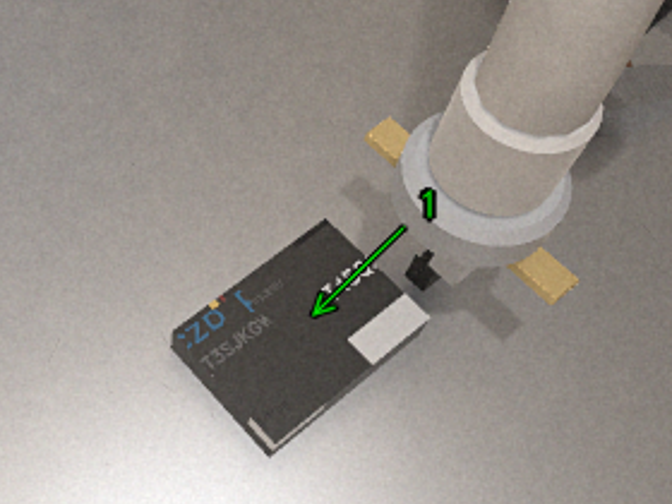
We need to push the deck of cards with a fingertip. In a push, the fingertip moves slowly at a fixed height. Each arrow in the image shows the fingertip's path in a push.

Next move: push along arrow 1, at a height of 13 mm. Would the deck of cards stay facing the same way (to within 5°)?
Yes.
